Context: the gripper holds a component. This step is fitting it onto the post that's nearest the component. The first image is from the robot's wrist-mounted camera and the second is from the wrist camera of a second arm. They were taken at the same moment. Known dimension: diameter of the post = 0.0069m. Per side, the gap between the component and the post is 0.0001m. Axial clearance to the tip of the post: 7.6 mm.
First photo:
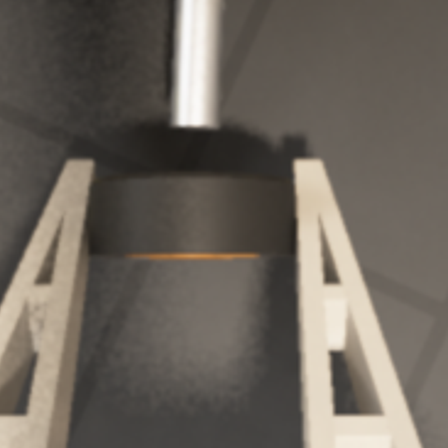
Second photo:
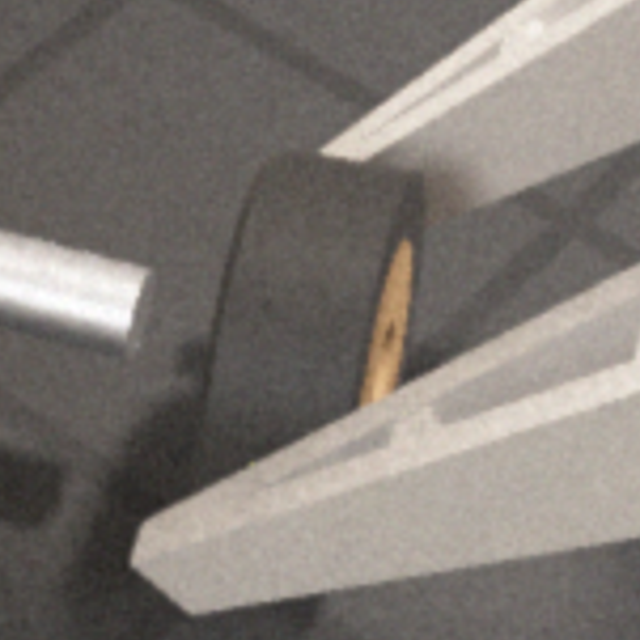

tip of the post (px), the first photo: (195, 126)
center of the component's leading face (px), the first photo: (192, 181)
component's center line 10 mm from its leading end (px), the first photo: (192, 253)
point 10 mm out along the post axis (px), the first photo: (192, 198)
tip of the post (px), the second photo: (139, 315)
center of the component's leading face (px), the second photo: (241, 342)
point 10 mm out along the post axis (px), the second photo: (273, 350)
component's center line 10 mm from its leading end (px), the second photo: (378, 368)
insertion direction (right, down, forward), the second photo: [-0.95, -0.24, 0.21]
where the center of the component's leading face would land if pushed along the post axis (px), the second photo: (139, 315)
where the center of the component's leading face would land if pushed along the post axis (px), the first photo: (195, 126)
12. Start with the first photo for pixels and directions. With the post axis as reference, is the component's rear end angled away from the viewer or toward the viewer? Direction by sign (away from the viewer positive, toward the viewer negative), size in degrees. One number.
-3
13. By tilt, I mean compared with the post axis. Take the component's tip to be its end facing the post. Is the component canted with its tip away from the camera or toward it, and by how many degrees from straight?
Tip away from the camera, 3°
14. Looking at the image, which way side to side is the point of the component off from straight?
Left
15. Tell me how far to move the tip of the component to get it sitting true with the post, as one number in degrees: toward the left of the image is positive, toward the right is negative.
-2°
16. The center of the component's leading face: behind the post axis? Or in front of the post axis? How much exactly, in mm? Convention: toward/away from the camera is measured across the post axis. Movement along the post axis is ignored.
0.0 mm
